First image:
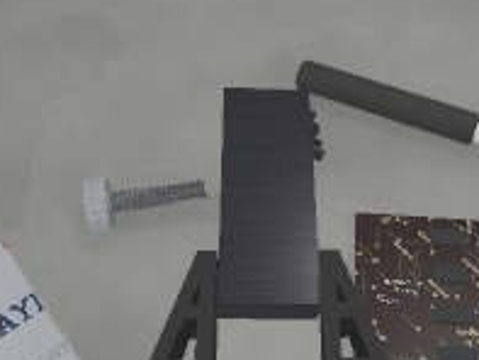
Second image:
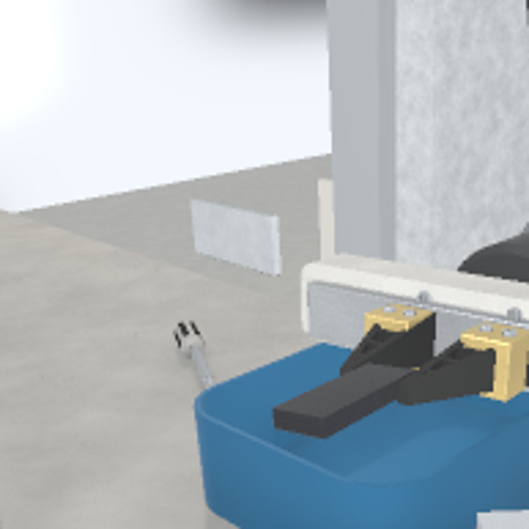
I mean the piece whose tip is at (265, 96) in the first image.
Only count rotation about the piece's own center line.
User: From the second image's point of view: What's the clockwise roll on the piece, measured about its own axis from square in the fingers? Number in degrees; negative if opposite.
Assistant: -5

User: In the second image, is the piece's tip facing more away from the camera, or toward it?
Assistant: toward

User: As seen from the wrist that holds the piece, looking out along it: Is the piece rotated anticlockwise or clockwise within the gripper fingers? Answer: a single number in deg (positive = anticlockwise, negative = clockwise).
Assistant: -5

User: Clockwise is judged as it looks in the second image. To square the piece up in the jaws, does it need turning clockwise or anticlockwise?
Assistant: clockwise
